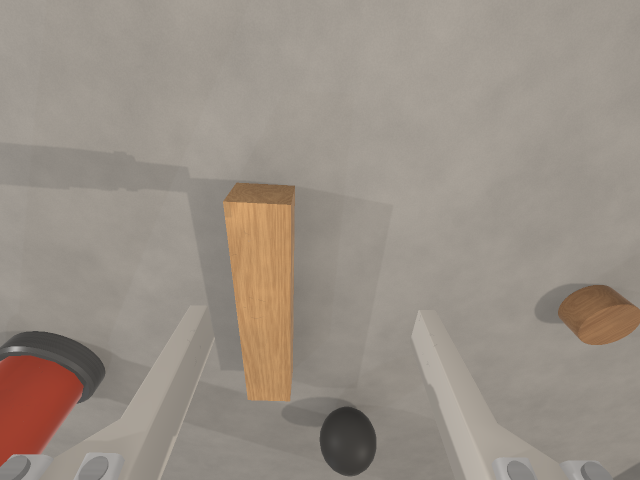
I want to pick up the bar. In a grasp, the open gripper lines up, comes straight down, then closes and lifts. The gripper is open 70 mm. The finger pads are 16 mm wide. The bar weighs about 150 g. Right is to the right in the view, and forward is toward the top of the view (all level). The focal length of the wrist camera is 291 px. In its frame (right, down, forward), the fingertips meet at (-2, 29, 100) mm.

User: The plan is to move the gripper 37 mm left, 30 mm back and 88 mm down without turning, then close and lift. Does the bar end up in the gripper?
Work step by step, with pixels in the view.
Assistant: Open fingertips: (205, 254) and (312, 257)
Their height above the table: 29 mm
Way in: clear.
The fingers overlap it by 3 mm from their tips.
Width at the pads: 39 mm
Once gripped, the pads press on it head-on.
Weight: about 150 g
Center of mass: (267, 309), 60 mm horizontally from the middle of where it's gripped
The pads can hold that.
Answer: Yes.
